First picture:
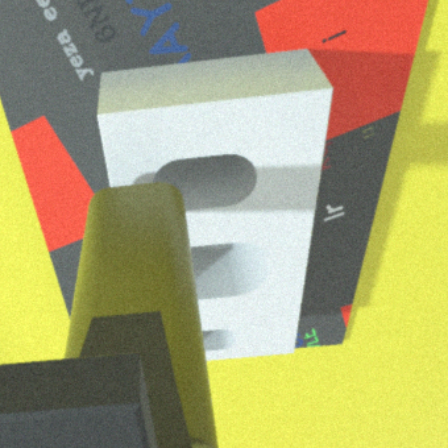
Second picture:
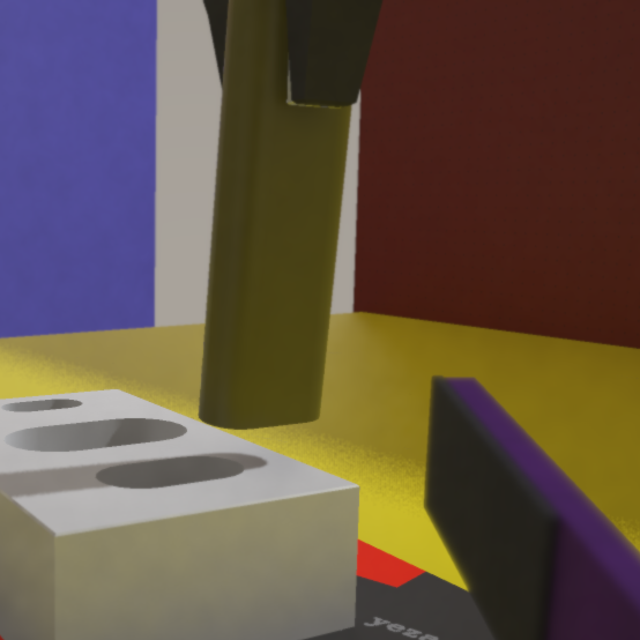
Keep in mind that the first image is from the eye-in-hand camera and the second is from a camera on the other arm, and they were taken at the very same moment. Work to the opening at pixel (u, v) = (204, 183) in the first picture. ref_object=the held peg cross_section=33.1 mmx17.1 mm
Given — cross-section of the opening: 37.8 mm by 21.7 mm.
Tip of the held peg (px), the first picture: (136, 207)
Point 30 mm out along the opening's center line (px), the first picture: (213, 235)
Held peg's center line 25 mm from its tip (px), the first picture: (135, 246)
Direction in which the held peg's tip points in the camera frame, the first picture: [-0.02, -0.63, 0.78]
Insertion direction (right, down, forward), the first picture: [-0.03, -0.71, 0.70]
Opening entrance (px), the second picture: (171, 471)
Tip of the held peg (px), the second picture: (259, 415)
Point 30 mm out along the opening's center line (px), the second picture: (172, 348)
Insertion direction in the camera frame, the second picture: [-0.01, 0.99, 0.13]
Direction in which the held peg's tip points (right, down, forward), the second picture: [-0.07, 0.97, 0.23]
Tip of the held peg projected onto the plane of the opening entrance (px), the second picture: (258, 460)
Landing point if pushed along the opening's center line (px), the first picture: (136, 188)
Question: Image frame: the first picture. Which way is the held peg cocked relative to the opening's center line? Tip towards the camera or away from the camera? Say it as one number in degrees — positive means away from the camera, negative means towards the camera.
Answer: 6
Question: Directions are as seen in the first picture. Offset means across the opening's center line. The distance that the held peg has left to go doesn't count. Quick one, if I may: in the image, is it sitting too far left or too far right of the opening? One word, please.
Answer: left
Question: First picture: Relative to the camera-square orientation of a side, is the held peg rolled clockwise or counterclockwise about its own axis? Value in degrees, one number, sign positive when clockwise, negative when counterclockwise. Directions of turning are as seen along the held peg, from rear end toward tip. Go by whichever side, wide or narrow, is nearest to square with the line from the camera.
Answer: -8
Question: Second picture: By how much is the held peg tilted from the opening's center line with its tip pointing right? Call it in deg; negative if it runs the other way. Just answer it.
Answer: -3
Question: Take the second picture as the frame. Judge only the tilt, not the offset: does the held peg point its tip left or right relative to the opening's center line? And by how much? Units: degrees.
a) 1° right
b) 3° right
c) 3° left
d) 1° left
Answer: c
